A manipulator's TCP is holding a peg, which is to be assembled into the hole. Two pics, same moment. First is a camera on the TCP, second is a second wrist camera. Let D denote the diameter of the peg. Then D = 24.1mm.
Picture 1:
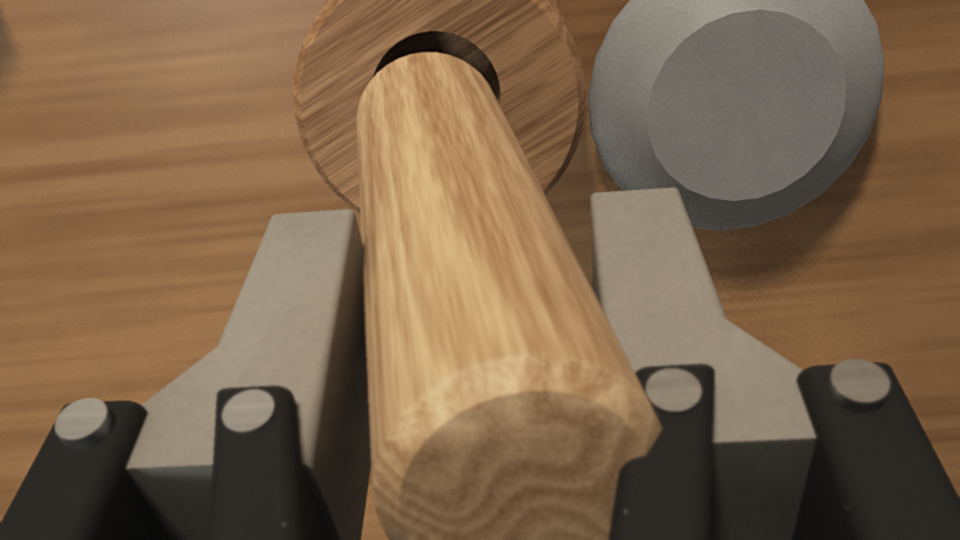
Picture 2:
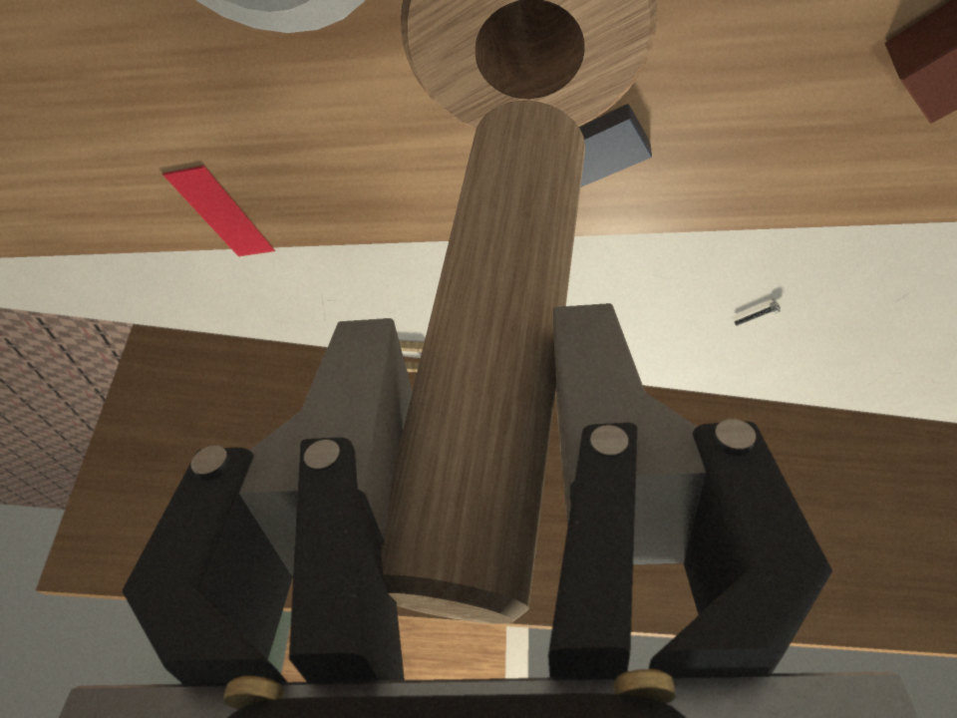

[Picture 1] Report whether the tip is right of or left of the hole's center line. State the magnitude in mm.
Left, 1.0 mm
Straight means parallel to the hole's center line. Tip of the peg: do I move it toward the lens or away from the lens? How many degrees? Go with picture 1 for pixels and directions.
Toward the lens, 1.5°
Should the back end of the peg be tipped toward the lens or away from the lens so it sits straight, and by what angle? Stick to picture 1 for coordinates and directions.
Away from the lens, 1.5°
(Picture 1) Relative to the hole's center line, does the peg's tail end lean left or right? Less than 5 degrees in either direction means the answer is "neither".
Right
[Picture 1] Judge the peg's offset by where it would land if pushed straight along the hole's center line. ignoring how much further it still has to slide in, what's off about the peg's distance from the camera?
it's too close
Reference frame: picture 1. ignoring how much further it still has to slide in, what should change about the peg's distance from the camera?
make it farther
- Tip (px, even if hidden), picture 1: [427, 119]
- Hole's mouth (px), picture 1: [435, 96]
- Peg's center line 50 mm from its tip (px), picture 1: [460, 244]
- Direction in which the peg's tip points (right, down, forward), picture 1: [-0.13, -0.45, 0.88]
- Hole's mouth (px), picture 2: [529, 52]
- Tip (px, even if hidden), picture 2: [530, 140]
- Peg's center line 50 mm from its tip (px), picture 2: [494, 336]
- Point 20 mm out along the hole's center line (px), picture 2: [528, 111]
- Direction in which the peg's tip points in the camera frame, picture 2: [0.17, -0.87, 0.47]
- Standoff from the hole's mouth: 25.0 mm
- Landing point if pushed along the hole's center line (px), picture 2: [530, 66]
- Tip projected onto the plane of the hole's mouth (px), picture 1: [432, 78]
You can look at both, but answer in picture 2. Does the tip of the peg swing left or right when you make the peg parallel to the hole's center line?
Left
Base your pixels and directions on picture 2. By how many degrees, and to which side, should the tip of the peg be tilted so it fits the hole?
7.1° to the left
